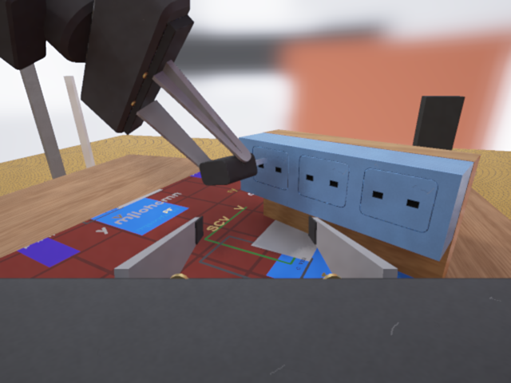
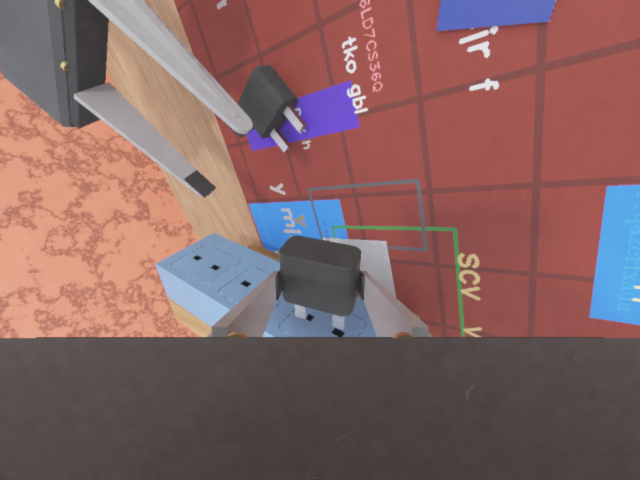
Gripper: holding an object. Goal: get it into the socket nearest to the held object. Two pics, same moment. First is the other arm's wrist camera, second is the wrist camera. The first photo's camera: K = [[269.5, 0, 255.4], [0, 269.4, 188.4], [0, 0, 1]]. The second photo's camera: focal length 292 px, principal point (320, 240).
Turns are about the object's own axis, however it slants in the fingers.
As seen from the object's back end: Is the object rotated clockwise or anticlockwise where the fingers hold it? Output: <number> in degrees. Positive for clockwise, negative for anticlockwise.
19
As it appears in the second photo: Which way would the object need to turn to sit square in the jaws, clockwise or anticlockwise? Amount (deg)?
Anticlockwise, 19°
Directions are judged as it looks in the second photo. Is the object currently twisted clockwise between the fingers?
Yes
